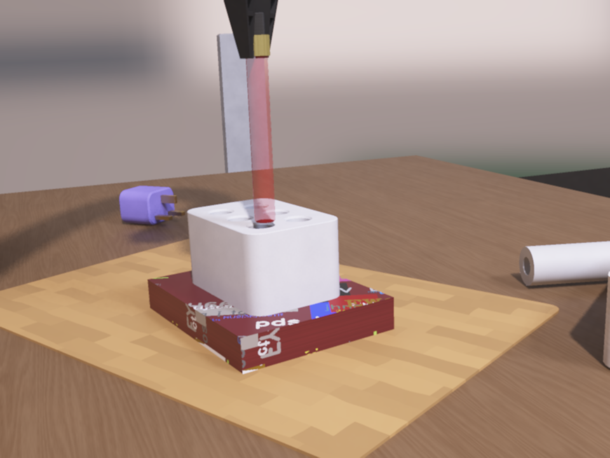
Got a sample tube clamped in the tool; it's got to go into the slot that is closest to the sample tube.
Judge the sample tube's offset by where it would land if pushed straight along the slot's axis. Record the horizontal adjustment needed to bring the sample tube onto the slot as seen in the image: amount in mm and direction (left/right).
3 mm left

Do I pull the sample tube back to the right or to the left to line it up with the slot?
left

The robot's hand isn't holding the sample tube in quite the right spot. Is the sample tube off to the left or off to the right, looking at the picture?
It's off to the right.
